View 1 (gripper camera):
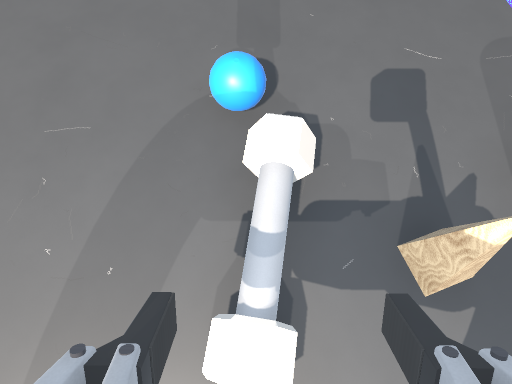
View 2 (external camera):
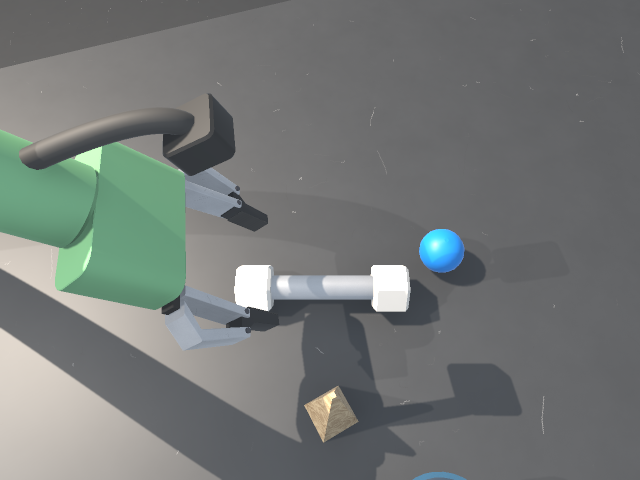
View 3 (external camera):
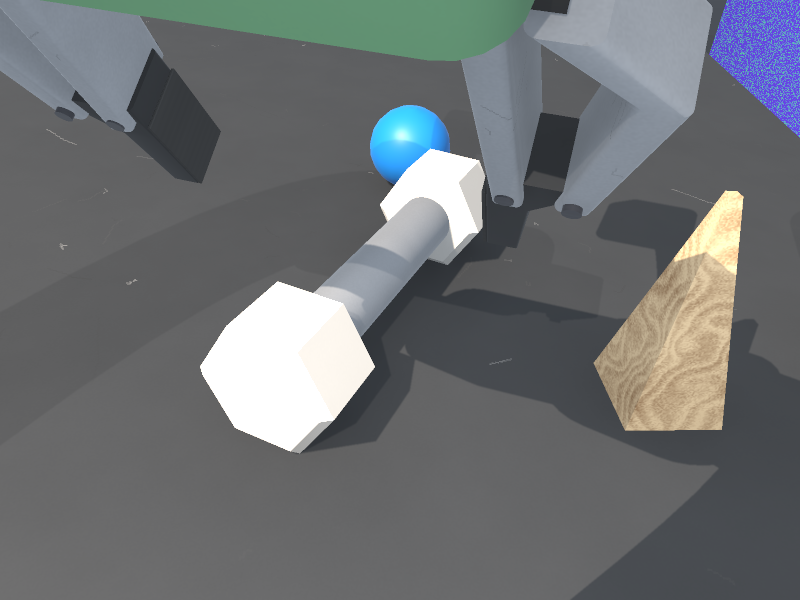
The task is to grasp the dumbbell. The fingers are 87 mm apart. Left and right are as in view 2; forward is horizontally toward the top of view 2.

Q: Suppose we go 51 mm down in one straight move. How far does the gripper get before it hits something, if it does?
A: All the way
